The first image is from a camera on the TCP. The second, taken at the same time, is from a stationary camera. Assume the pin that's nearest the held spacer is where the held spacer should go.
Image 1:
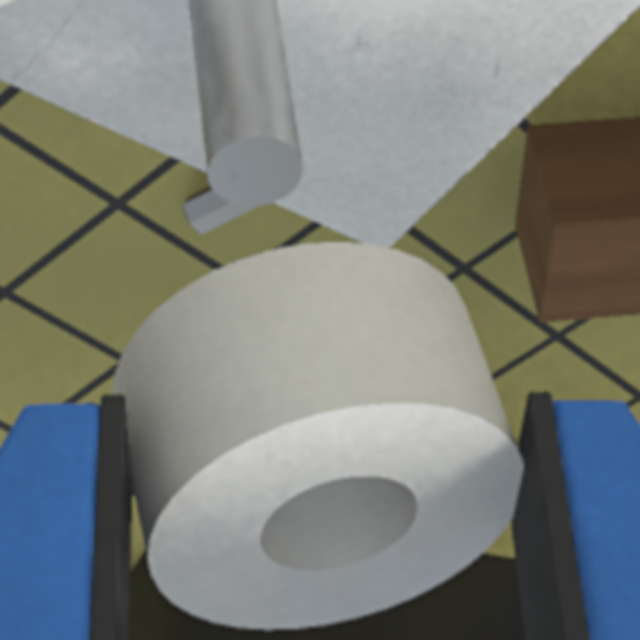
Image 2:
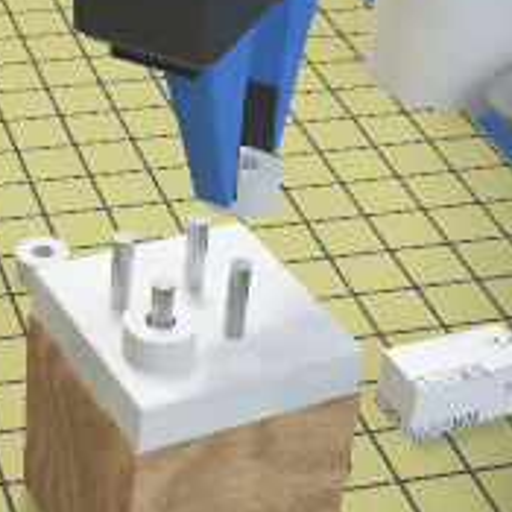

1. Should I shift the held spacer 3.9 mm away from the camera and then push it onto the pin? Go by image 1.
No. Swing the held spacer's back end 7° left, pivoting on its leading end. Then make that move, and guide it straight on.
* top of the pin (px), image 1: (255, 171)
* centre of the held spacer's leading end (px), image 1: (292, 364)
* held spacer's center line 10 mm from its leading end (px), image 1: (330, 491)
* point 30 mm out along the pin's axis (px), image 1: (301, 510)
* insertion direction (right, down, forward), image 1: [-0.13, -0.78, 0.61]
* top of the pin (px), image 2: (241, 264)
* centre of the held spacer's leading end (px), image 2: (237, 200)
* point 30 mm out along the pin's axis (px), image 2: (251, 179)
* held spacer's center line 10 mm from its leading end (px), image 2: (243, 170)
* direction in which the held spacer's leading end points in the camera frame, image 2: [-0.11, 0.83, 0.54]
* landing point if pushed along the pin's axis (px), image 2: (230, 259)
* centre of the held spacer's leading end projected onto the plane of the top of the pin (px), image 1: (260, 131)
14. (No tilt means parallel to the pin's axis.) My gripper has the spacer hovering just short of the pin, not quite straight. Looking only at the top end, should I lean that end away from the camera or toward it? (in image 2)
Toward the camera.
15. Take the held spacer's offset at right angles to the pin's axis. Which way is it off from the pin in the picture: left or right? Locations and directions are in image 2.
Left
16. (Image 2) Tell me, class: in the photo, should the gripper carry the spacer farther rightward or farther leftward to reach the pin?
It should carry it farther rightward.
